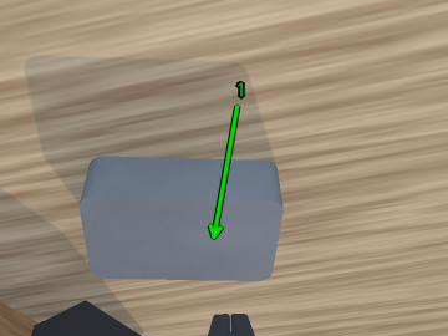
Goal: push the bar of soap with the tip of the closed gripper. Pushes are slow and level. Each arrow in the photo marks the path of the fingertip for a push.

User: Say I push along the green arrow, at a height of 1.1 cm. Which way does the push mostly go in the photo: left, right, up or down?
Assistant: down

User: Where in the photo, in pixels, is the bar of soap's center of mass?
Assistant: [182, 221]

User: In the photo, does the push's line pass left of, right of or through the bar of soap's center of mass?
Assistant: Right of it

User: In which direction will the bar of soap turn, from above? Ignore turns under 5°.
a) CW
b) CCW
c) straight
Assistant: a
